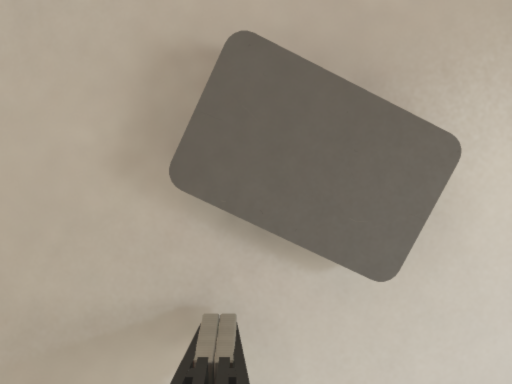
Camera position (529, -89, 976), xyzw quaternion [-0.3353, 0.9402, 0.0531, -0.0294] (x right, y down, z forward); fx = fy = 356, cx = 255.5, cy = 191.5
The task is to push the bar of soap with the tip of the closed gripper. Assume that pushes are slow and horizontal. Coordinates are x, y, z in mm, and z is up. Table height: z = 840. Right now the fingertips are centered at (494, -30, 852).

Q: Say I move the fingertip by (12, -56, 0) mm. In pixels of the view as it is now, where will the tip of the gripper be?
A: (293, 194)

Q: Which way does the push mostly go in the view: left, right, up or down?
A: up

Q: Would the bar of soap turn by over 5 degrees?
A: No

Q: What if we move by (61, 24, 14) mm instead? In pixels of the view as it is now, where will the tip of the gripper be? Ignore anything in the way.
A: (19, 296)

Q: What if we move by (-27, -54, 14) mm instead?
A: (387, 281)

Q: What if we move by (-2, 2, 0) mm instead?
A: (220, 342)
